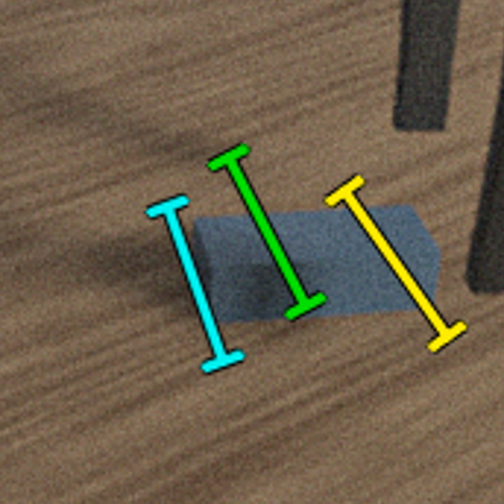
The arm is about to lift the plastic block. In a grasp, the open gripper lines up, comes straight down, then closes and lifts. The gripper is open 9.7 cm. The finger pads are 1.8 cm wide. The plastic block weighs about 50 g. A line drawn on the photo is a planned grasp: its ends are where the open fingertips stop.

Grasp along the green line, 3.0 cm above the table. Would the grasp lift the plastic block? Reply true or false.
false
